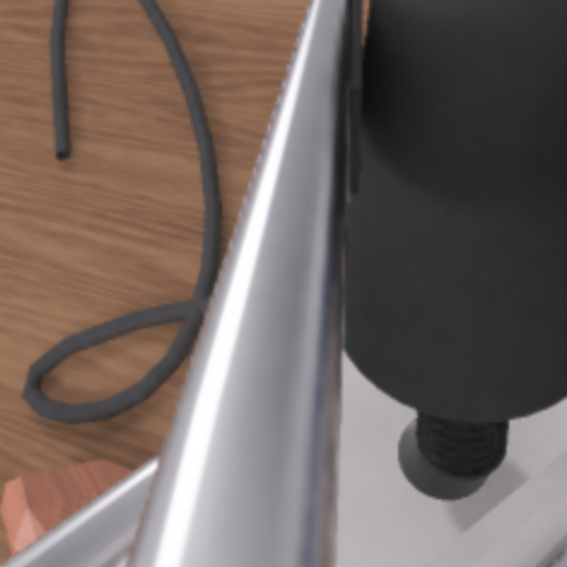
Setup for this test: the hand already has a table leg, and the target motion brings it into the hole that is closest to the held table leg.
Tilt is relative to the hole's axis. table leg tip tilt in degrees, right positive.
2
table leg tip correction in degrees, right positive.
-2
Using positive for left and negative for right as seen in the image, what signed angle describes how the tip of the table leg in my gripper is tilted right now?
-2°
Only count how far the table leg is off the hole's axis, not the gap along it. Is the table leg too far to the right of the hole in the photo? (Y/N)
Y
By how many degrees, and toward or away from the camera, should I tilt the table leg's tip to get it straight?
5 degrees, away from the camera.
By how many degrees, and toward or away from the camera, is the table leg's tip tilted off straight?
5 degrees, toward the camera.
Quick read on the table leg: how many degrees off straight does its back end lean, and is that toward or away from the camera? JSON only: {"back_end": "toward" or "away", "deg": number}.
{"back_end": "away", "deg": 5}
